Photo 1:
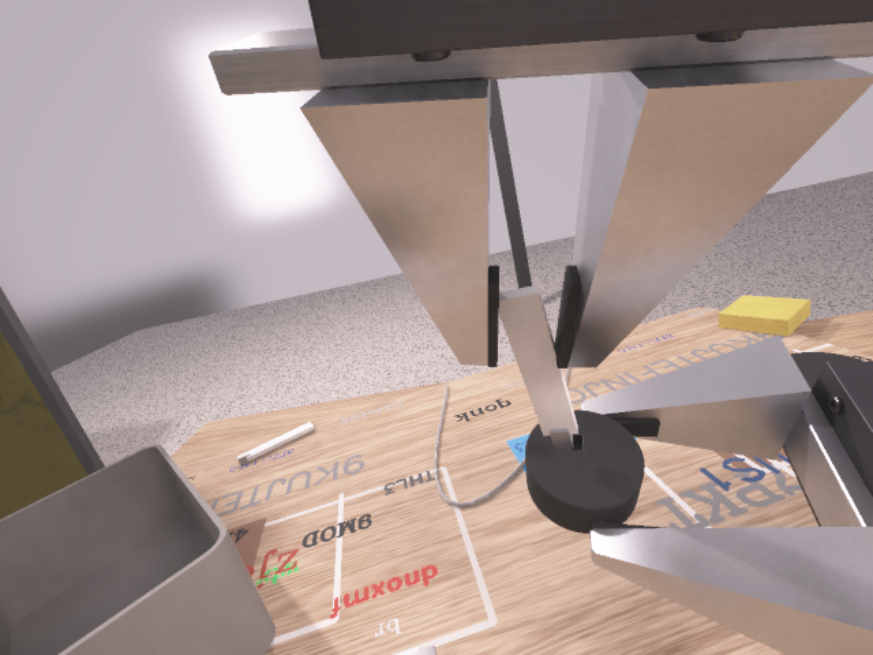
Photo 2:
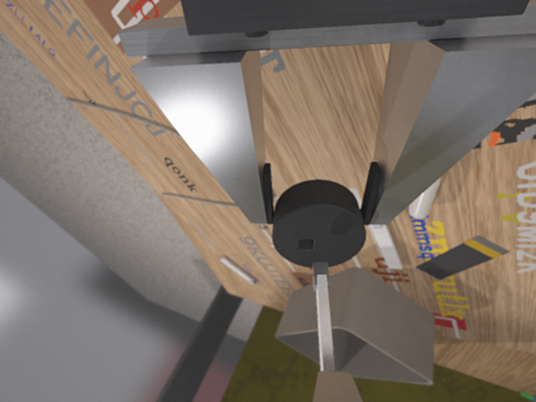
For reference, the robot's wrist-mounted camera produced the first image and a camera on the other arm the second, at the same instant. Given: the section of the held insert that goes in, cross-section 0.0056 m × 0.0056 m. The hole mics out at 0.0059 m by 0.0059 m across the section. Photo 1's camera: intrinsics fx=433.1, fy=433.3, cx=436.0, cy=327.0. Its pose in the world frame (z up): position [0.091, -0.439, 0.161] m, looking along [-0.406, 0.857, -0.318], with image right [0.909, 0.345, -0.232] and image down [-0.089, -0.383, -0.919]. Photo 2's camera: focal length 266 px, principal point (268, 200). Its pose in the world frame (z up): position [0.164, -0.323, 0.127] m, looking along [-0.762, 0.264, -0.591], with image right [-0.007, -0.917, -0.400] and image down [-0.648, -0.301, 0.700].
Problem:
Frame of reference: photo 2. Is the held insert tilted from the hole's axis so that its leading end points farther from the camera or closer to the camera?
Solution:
closer

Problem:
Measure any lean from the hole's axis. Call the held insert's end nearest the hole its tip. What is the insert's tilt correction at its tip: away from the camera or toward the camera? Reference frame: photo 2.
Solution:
The tip needs 11° away from the camera.

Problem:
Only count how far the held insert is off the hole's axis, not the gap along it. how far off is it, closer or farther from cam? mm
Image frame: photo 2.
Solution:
farther, 4 mm

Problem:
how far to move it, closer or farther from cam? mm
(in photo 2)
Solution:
closer, 4 mm

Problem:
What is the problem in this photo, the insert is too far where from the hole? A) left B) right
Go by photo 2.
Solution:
B

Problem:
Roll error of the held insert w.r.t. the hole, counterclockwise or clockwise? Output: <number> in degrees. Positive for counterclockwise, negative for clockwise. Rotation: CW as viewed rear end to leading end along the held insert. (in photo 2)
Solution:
1
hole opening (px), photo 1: (573, 441)
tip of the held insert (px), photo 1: (564, 441)
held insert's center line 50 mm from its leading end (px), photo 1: (526, 326)
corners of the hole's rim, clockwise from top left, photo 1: (563, 433), (582, 434), (583, 450), (564, 449)
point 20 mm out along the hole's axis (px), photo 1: (575, 403)
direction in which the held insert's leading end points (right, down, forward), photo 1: [0.36, 0.73, 0.59]
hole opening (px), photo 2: (306, 245)
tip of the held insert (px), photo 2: (320, 265)
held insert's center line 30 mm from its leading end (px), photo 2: (326, 352)
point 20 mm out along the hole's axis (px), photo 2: (308, 288)
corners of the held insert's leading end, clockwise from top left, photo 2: (313, 261), (327, 262), (326, 268), (312, 268)
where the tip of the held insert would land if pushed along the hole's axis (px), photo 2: (318, 250)
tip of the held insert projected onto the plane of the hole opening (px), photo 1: (563, 454)
